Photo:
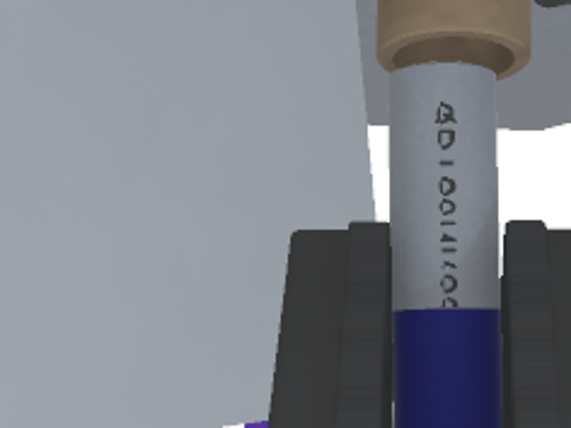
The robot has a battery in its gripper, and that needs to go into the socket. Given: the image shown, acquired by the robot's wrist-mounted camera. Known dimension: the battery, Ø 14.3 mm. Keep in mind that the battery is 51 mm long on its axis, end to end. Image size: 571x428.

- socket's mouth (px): (453,60)
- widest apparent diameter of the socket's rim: 122 px
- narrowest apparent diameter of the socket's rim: 45 px
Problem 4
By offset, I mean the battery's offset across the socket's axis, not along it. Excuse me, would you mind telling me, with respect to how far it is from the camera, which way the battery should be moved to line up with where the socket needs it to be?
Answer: Nearer the camera
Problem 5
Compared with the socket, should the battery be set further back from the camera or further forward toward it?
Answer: Further forward
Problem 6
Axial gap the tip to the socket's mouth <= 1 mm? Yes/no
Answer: yes
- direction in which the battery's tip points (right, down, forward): [-0.02, -1.00, 0.01]
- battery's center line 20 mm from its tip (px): (444,226)
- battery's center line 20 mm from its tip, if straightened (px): (441,224)
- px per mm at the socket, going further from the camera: 2.9
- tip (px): (441,74)
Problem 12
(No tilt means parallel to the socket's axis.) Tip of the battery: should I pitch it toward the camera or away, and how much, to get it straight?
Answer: Away, 5.9°
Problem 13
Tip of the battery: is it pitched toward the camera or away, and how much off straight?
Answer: Toward, 5.9°
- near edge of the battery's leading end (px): (441,60)
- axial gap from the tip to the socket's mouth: 1 mm
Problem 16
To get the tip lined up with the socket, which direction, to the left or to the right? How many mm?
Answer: 2 mm right
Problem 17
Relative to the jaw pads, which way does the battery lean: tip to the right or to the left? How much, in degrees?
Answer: 1.3° left
